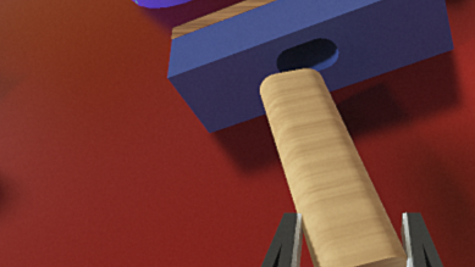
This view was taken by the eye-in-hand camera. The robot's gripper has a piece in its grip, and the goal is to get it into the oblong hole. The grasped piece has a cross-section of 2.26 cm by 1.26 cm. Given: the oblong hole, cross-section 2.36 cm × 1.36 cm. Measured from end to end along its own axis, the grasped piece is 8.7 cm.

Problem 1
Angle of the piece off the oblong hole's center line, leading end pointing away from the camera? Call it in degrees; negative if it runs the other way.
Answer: 5

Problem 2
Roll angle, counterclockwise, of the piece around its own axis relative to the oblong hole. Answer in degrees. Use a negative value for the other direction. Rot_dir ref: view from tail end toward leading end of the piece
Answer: -17

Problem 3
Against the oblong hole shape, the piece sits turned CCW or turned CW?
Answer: CW

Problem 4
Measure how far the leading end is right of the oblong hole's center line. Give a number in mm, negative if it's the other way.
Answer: -6.9

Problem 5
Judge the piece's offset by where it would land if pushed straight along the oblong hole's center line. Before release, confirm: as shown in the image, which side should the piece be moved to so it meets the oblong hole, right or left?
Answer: Right

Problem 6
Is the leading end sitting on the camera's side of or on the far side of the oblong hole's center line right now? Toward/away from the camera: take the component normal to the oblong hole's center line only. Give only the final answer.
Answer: far side

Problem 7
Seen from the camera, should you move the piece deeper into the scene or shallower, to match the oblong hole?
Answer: Shallower
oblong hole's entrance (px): [307, 58]
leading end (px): [291, 86]
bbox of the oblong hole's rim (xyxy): [276, 38, 338, 77]
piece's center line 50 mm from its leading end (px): [327, 179]
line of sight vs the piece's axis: 34 degrees
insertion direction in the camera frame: [-0.14, -0.76, 0.63]
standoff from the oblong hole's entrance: 13.1 mm
